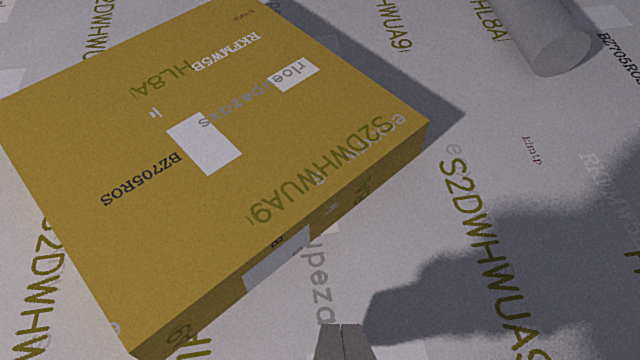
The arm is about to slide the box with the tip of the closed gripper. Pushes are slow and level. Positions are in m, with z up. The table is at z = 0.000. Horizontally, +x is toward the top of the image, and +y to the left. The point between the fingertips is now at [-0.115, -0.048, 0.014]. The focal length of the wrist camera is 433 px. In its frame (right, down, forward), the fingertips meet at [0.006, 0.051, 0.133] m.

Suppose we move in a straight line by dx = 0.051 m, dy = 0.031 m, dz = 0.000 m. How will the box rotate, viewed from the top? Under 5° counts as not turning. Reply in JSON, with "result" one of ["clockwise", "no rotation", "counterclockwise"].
{"result": "no rotation"}
